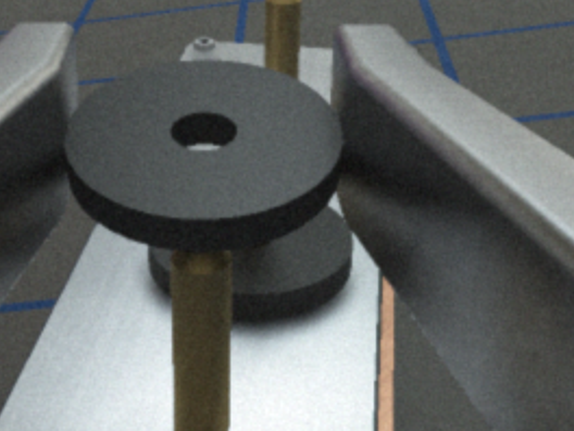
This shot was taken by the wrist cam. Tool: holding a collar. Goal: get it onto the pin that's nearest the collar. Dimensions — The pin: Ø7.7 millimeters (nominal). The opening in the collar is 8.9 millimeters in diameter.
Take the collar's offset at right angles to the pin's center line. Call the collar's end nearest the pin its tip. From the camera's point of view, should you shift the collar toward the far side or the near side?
The near side

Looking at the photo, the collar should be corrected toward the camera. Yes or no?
Yes

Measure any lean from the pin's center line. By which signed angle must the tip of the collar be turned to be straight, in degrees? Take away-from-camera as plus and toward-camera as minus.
-8°

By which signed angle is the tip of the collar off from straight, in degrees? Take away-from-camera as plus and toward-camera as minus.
+8°

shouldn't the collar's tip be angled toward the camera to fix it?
yes
